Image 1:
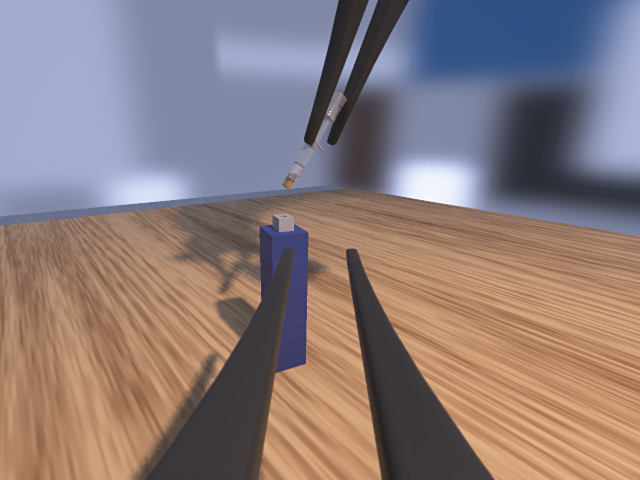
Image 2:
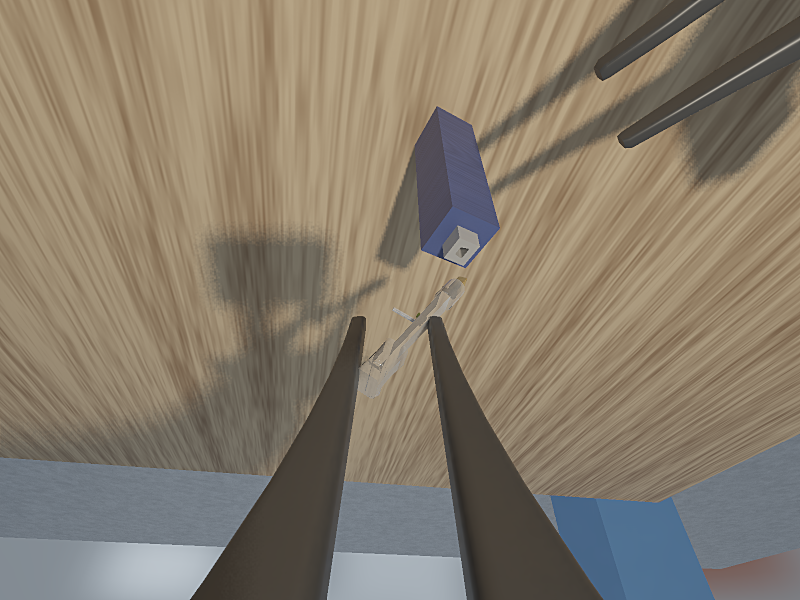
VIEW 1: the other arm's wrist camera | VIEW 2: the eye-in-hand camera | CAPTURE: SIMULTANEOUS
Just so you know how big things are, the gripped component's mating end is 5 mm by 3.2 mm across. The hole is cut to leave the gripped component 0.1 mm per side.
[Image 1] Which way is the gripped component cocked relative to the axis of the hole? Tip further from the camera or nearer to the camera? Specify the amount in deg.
15° nearer
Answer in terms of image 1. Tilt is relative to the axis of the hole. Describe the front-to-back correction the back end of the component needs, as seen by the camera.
Leaning toward the camera
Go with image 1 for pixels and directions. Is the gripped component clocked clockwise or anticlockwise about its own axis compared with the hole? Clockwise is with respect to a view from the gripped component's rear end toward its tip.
anticlockwise
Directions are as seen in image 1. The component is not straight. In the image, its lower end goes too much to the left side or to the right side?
left
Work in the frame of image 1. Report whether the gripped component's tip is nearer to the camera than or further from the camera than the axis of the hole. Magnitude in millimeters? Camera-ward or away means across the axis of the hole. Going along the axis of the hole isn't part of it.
1.1 mm further
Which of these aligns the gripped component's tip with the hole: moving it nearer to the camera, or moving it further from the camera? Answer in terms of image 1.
nearer
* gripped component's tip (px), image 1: (285, 187)
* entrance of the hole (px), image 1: (283, 216)
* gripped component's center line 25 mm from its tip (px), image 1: (308, 148)
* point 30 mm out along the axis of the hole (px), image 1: (283, 161)
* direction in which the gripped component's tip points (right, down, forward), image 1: [-0.51, 0.86, -0.02]
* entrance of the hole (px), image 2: (461, 252)
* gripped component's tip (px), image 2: (461, 281)
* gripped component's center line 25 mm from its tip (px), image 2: (428, 316)
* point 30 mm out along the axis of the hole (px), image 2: (471, 312)
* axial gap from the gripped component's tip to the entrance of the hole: 16.2 mm
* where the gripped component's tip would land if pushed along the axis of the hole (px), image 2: (456, 251)
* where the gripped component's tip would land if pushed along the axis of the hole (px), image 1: (285, 215)
